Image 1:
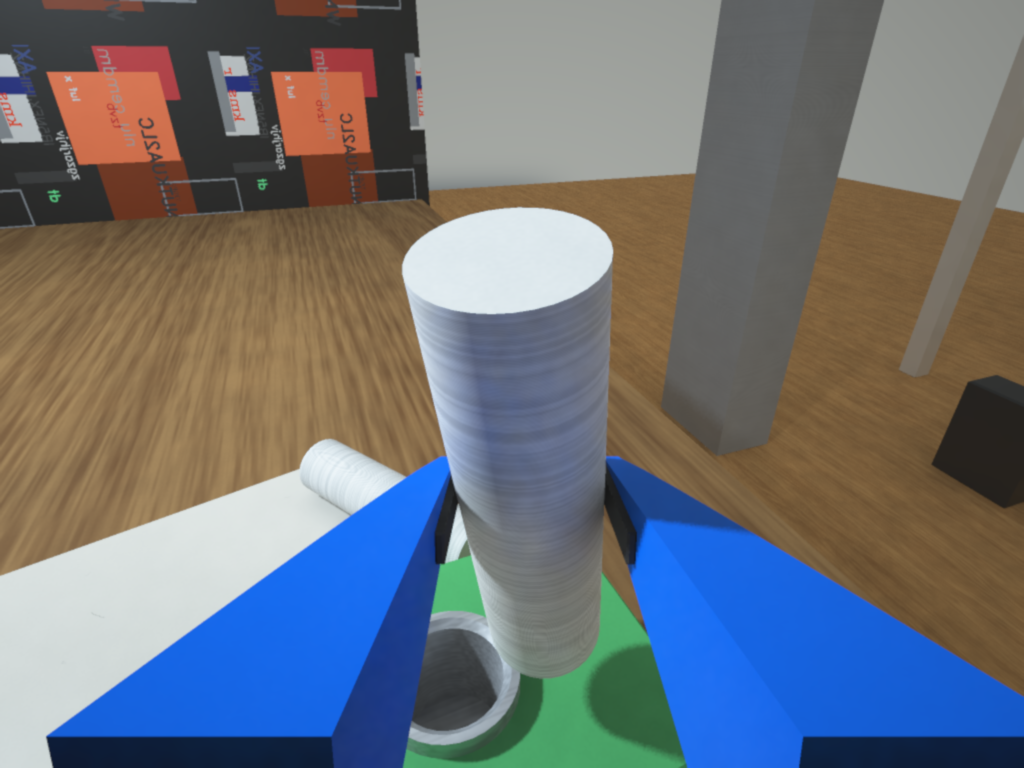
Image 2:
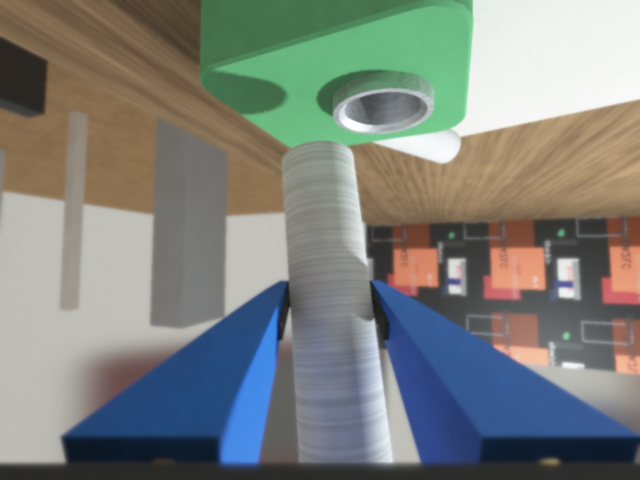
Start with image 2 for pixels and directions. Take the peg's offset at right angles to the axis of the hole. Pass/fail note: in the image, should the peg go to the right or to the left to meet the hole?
To the right

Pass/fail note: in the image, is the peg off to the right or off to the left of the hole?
Off to the left

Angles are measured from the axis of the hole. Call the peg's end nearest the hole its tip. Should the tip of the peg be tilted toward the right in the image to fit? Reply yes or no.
yes

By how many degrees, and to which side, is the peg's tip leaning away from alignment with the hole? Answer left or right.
6 degrees, left

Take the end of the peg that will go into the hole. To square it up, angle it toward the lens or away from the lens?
Toward the lens
